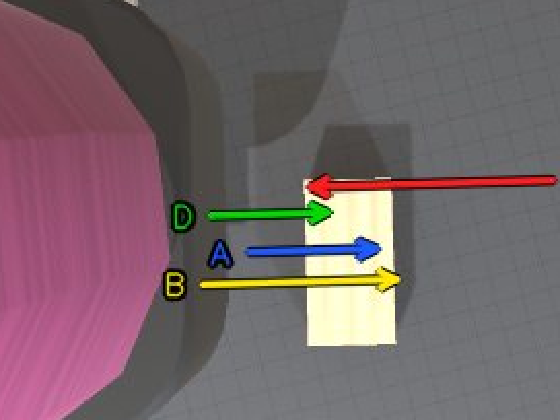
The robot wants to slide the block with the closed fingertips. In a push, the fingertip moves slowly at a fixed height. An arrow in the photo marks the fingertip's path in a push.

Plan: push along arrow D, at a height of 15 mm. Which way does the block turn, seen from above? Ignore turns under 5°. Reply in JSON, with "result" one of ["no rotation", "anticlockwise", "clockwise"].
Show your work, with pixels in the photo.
The push goes from (210, 216) to (327, 212).
In the photo, it goes mostly right.
The center of mass is at (351, 260).
The push's line passes above the center of mass.
Pushing right, above the center of mass, turns it clockwise.
Answer: {"result": "clockwise"}
